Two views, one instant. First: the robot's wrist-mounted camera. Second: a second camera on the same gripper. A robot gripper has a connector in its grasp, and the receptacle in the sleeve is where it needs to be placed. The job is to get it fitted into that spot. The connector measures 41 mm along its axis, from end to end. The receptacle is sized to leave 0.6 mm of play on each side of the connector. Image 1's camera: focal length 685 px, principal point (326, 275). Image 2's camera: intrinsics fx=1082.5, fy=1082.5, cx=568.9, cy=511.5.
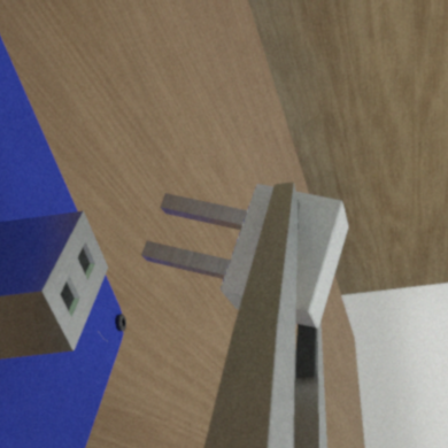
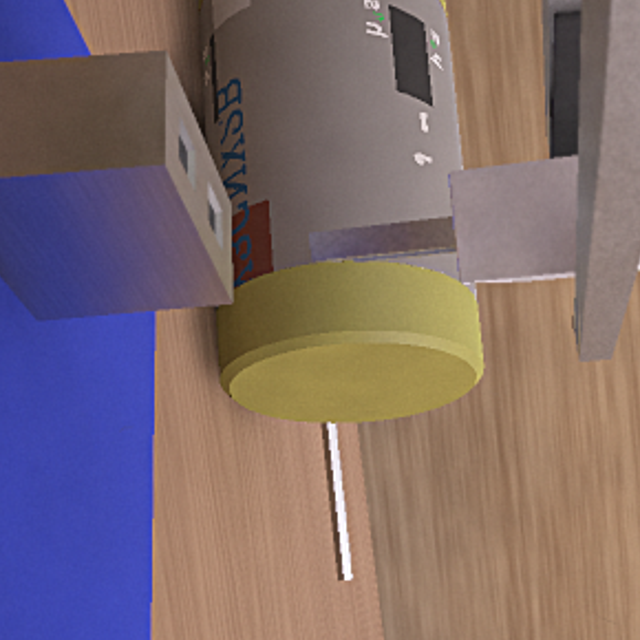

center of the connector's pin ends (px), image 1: (156, 226)
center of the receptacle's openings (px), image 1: (78, 277)
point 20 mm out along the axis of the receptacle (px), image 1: (170, 266)
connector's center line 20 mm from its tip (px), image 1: (238, 245)
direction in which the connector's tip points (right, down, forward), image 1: [-0.95, -0.22, 0.21]
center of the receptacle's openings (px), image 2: (202, 186)
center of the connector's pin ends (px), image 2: (338, 248)
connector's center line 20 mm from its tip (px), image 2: (475, 233)
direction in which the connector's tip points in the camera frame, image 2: [-0.96, 0.03, 0.28]
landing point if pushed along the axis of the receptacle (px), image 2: (235, 257)
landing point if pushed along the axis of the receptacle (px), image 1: (97, 234)
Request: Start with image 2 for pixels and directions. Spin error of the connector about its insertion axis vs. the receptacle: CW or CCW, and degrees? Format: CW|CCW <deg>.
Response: CCW 32
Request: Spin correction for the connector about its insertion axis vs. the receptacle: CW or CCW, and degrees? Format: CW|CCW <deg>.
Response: CW 32
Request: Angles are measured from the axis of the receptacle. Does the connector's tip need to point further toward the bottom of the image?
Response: No
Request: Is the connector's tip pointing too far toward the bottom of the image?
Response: Yes
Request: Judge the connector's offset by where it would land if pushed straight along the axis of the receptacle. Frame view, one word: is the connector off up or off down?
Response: down
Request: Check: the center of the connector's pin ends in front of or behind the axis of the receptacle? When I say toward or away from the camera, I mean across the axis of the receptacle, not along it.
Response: behind
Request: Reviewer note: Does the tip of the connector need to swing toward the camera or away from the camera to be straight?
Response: The tip needs to swing 20° toward the camera.
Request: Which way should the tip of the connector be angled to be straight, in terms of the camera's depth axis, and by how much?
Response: Toward the camera, 20°
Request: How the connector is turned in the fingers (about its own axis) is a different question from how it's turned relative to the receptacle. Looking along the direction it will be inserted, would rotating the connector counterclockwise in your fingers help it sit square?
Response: No
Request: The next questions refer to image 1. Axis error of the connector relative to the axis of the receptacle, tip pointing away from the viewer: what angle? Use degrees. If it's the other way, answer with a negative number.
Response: 9
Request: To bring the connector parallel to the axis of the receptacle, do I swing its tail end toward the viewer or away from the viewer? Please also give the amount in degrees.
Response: 9° away
